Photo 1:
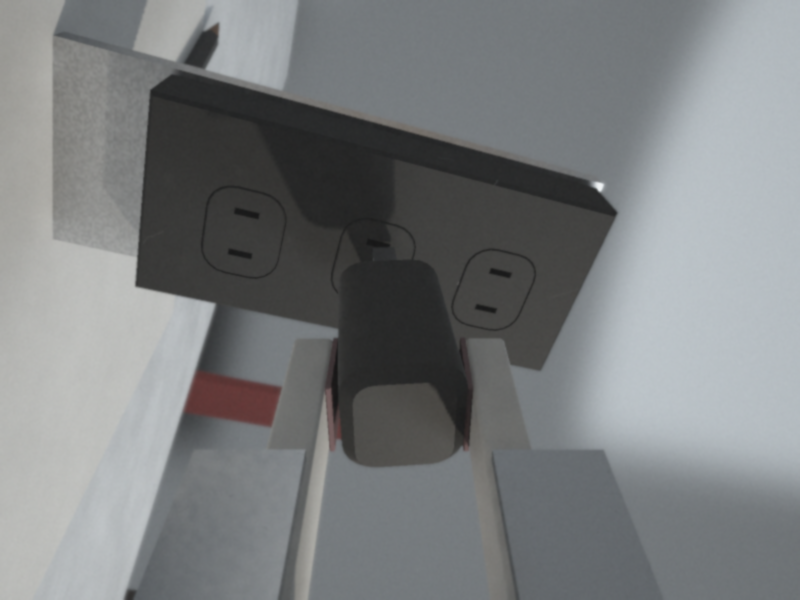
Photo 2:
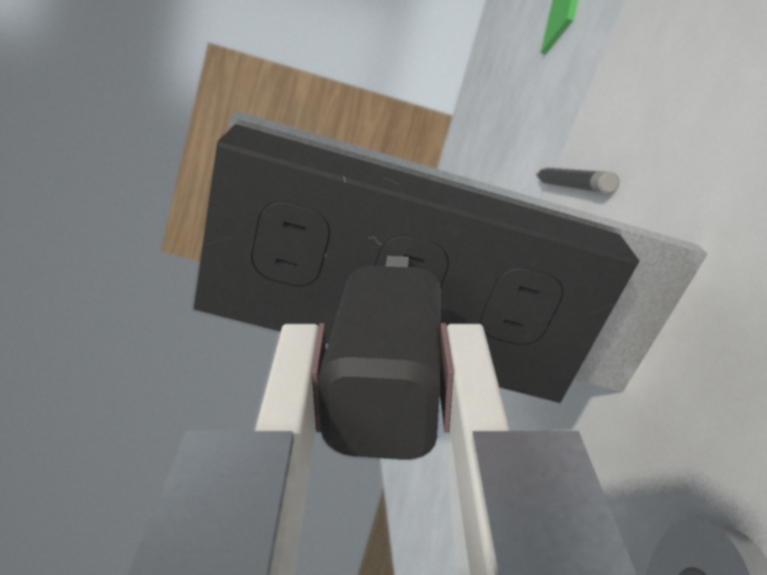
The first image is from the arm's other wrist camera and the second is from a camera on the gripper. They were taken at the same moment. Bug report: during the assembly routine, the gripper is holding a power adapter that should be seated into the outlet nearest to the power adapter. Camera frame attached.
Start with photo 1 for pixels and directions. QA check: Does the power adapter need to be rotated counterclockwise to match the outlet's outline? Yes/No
No
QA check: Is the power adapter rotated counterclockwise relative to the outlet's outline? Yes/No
Yes
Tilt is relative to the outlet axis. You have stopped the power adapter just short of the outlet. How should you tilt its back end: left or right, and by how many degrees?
Left, 3°
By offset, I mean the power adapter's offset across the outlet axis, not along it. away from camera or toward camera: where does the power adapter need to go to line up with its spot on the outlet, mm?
toward camera, 1.0 mm
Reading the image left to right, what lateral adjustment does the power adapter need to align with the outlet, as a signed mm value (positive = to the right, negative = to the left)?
-3.1 mm
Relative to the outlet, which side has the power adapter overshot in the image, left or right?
Right
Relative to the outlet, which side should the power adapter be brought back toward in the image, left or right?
Left
